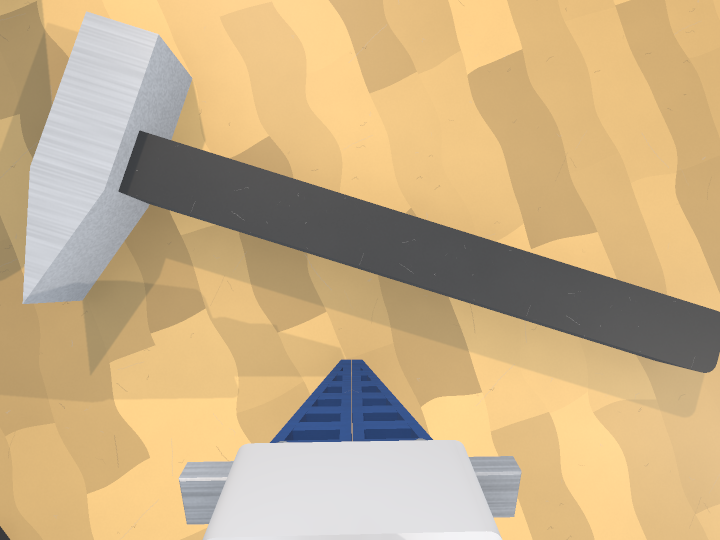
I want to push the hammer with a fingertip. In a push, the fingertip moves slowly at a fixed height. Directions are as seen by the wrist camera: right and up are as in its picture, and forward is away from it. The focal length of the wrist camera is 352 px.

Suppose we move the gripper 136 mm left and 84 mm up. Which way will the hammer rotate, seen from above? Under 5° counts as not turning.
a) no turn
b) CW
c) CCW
b

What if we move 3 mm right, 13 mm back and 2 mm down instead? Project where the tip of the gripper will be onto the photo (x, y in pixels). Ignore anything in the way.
[359, 387]

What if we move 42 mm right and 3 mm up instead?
[451, 363]
